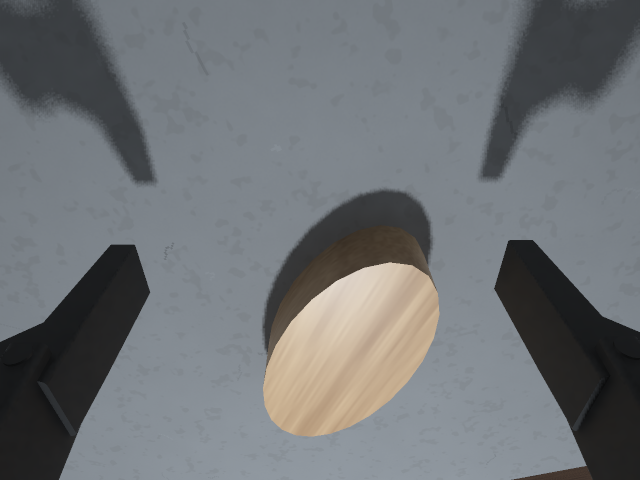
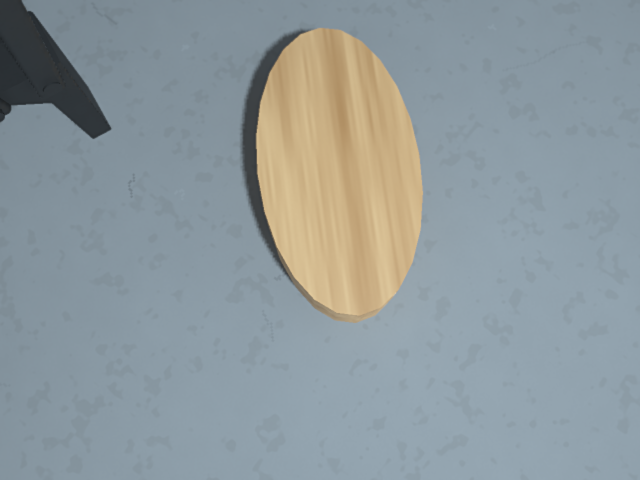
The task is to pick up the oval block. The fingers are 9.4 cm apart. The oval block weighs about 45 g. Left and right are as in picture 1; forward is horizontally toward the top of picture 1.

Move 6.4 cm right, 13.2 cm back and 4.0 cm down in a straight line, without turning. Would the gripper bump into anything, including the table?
Yes
